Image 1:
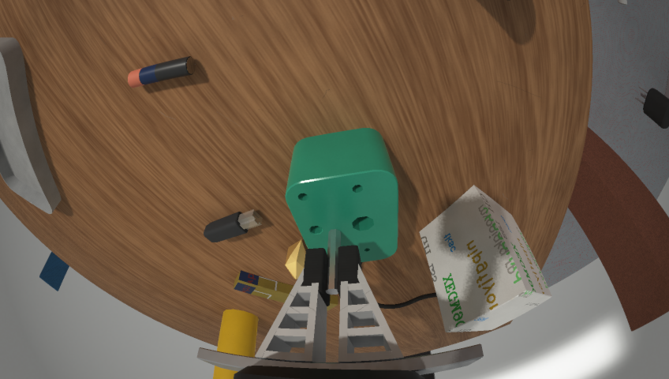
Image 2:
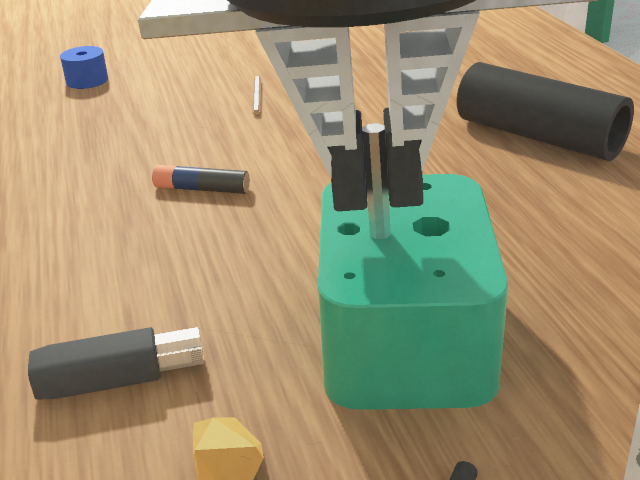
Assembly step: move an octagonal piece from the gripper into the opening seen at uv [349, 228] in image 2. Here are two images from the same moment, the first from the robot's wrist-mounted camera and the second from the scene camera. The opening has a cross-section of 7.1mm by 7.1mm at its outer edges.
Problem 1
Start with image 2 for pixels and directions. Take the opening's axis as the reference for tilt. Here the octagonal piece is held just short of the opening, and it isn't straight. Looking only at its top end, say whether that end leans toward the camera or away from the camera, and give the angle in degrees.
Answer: Away from the camera, 1.6°
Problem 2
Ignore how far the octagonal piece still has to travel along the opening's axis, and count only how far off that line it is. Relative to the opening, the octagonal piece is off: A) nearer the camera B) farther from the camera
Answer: A
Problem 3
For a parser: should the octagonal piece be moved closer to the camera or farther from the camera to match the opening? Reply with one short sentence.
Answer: It should be moved farther from the camera.
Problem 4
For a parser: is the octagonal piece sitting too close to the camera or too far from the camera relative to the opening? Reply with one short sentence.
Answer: It is too close to the camera.
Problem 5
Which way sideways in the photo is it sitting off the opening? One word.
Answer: right
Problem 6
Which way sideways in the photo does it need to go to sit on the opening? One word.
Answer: left
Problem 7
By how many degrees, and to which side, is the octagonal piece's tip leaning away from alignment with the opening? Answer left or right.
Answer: 2.7 degrees, right
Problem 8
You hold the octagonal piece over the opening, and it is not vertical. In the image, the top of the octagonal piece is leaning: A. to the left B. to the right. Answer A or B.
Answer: A
